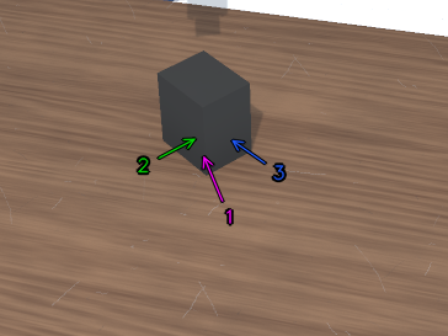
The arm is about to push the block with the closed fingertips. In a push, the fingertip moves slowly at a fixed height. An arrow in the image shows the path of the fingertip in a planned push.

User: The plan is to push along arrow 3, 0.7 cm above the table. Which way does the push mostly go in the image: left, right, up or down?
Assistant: left

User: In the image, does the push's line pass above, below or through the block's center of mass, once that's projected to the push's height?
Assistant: Above it

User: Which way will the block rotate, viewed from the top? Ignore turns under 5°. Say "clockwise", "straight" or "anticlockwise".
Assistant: anticlockwise
